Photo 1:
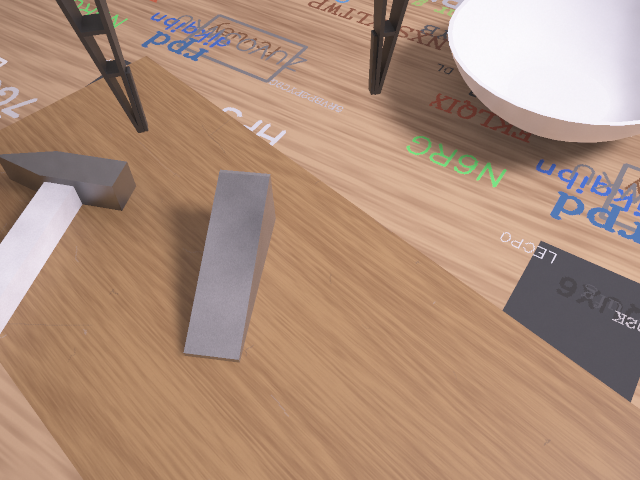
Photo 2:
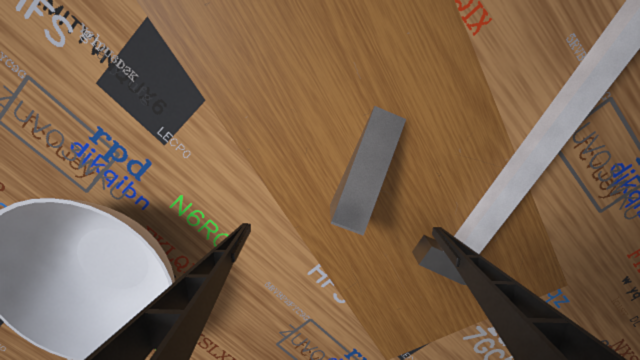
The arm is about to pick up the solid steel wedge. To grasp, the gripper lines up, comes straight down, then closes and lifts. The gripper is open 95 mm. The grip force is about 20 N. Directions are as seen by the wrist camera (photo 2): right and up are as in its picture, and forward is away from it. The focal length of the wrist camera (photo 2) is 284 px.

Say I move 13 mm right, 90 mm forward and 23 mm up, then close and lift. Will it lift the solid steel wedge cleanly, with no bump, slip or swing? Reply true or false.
true
